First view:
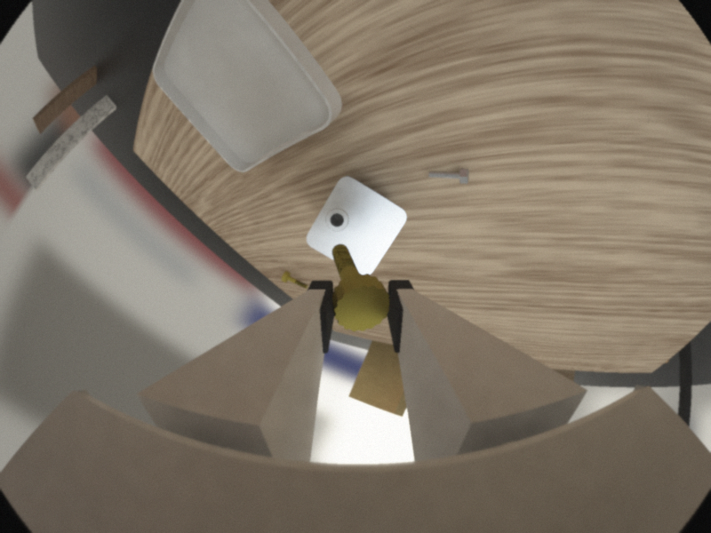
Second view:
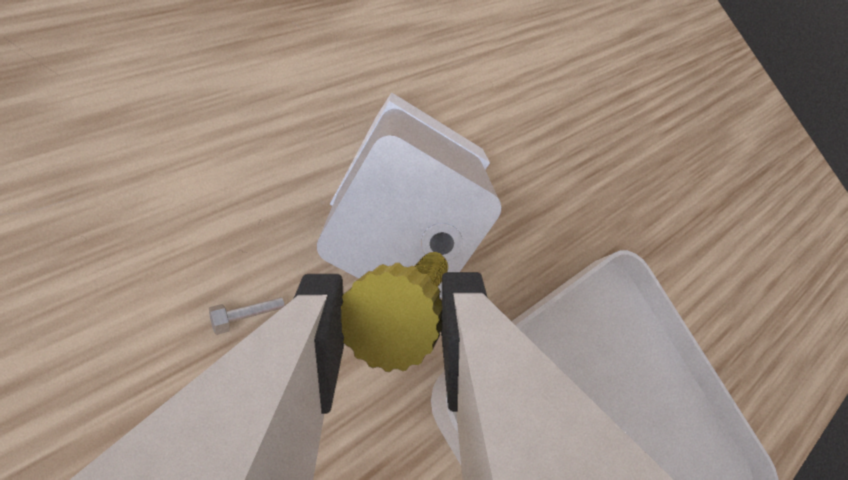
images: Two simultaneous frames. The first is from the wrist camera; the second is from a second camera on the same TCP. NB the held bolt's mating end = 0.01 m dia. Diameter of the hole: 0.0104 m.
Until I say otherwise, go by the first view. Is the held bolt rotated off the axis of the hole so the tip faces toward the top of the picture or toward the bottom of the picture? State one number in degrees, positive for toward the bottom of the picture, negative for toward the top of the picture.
-12
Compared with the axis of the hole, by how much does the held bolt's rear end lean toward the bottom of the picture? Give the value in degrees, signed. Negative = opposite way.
12
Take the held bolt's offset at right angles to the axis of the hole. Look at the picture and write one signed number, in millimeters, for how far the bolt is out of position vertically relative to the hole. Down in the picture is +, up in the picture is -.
+12.1 mm
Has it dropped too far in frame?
Yes
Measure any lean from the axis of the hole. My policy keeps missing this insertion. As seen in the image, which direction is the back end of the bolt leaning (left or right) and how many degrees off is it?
Right, 13 degrees
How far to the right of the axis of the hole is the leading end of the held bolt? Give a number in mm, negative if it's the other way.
5.1
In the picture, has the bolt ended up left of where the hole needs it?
No
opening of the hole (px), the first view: (337, 220)
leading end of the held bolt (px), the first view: (339, 251)
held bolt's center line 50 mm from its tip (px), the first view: (360, 302)
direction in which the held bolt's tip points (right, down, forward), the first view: [-0.22, -0.48, 0.85]
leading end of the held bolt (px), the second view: (434, 266)
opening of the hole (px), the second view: (441, 243)
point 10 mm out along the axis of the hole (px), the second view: (443, 253)
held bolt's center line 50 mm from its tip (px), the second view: (393, 315)
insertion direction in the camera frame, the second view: [-0.02, -0.39, 0.92]
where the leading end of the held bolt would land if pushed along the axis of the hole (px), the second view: (429, 216)
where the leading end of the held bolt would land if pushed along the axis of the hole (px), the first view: (344, 235)
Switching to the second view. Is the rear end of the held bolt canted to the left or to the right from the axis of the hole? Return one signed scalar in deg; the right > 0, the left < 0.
-12
